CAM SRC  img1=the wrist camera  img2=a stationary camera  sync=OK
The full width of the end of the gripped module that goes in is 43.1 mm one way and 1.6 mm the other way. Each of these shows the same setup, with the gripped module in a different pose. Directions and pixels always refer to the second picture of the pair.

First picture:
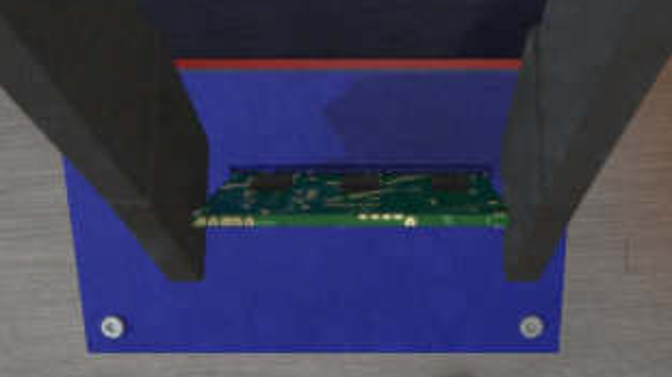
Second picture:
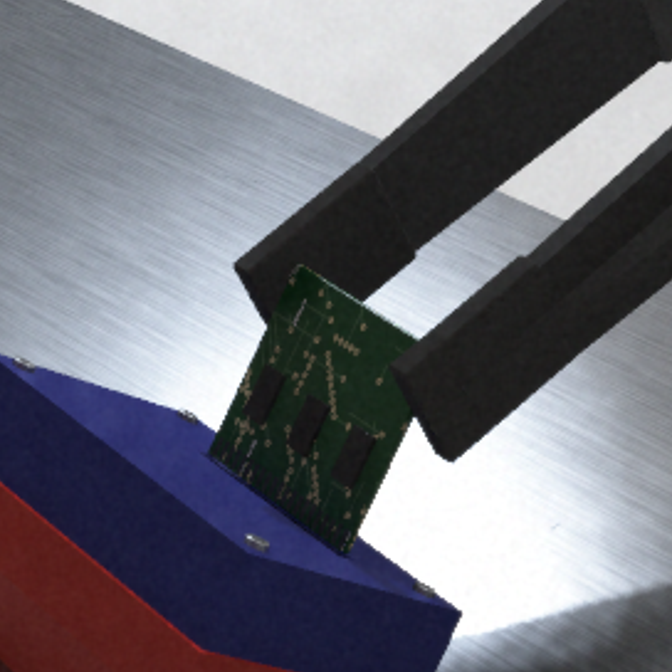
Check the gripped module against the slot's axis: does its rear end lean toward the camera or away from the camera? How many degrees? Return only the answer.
0°

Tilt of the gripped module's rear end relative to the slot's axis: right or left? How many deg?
0°

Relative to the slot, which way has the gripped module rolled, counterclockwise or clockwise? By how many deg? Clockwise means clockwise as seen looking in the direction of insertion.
0°
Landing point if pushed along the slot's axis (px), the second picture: (274, 504)

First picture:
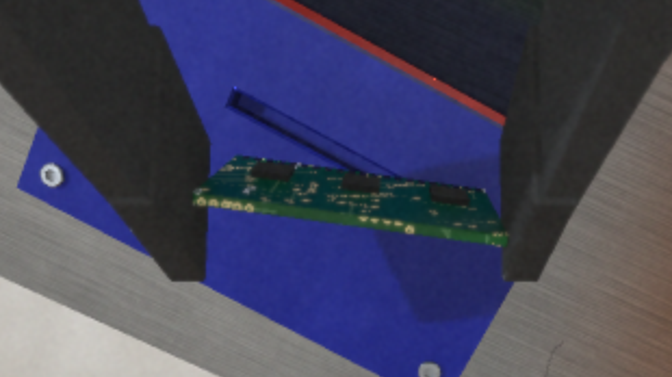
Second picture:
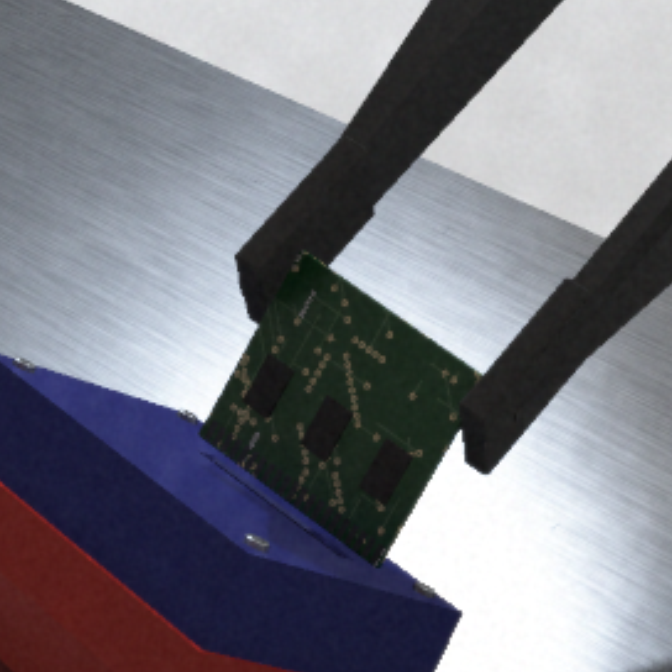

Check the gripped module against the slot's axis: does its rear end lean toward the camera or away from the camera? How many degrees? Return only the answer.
Toward, 4°

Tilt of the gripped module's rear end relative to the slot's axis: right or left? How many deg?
Right, 4°

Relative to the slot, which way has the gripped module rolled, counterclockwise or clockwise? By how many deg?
Counterclockwise, 19°
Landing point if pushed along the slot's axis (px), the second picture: (281, 512)

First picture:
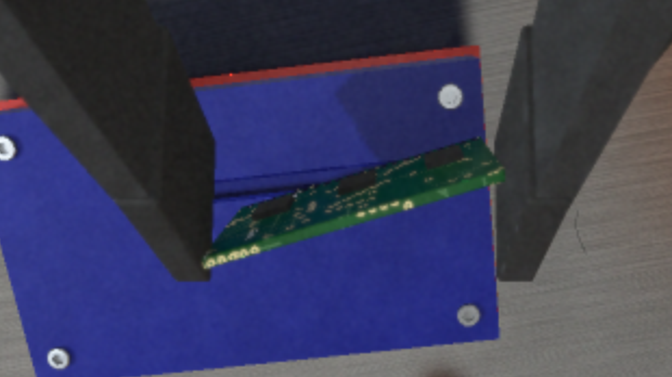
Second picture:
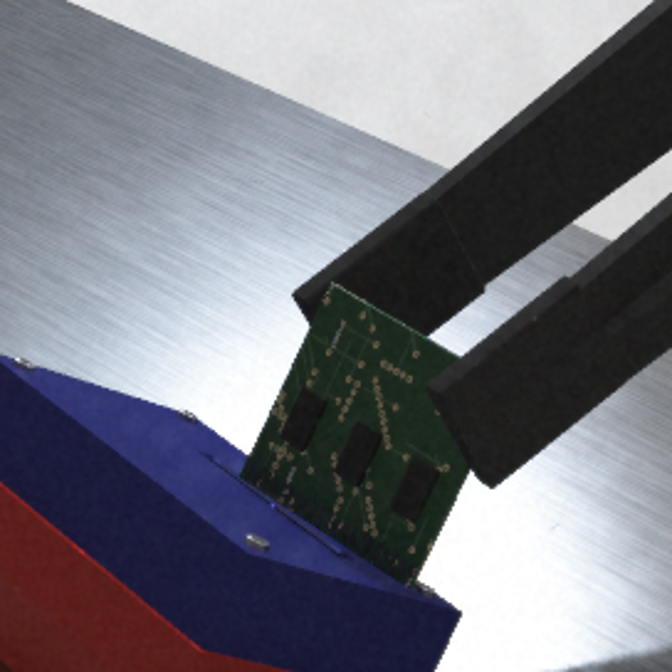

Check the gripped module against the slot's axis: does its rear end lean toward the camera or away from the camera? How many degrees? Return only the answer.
0°

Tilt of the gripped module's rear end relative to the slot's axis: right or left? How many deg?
0°

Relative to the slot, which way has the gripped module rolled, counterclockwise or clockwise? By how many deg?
Counterclockwise, 10°
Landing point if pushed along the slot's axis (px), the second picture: (320, 538)

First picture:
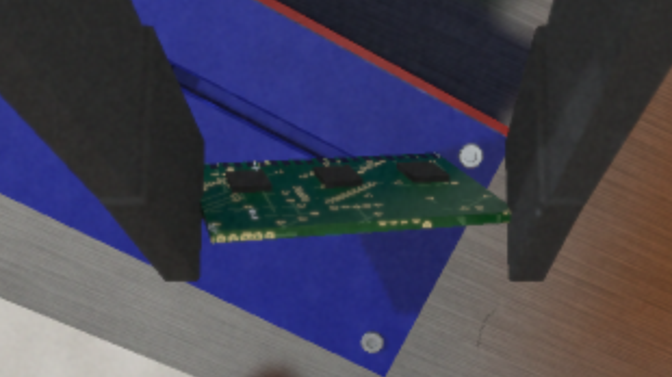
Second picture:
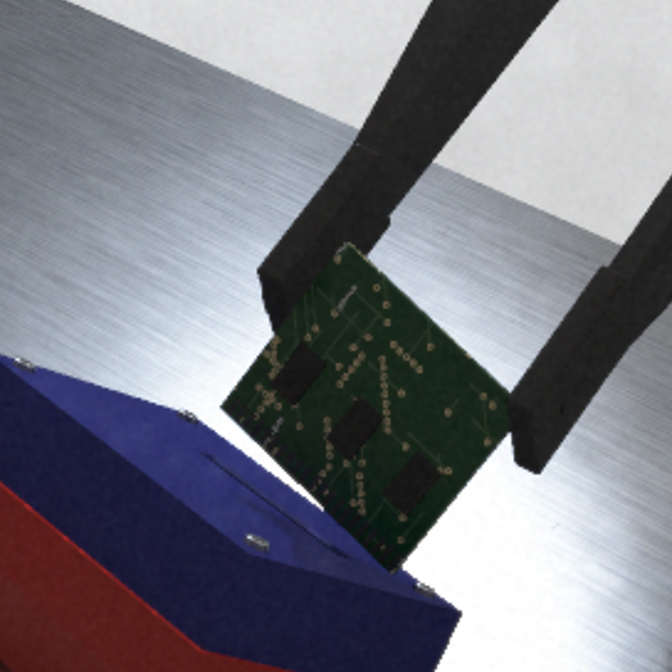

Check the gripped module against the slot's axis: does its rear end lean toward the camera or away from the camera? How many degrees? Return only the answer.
Toward, 12°

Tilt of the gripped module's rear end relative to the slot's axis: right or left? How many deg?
Right, 11°

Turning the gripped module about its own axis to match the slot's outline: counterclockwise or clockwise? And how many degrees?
Clockwise, 27°
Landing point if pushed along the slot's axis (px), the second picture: (292, 520)
